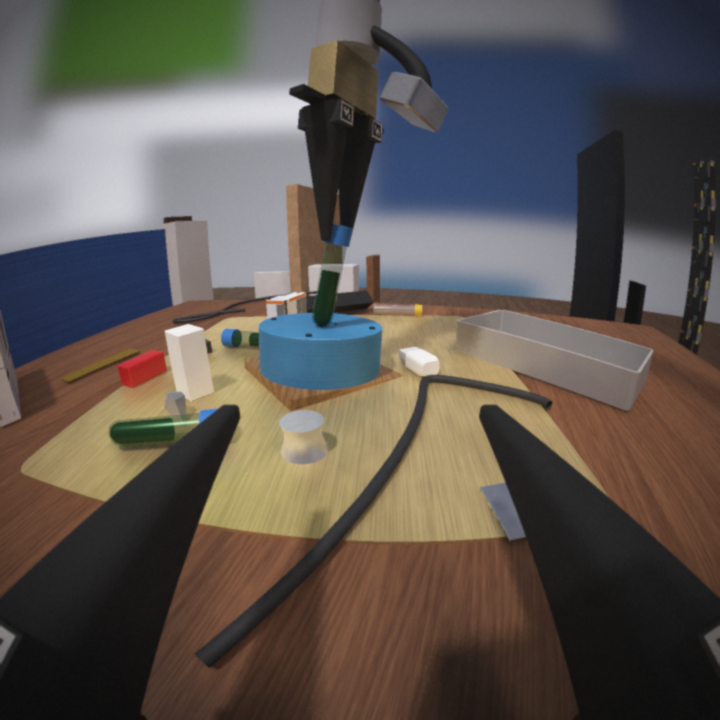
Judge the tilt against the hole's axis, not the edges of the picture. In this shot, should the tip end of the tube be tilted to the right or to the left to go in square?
It should be tilted to the right.
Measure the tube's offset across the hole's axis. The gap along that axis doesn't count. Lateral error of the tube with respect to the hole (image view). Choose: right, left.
Left
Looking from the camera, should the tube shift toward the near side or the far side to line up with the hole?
Far side
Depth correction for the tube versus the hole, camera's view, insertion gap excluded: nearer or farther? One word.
farther
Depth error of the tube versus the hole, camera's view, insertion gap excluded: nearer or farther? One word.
nearer
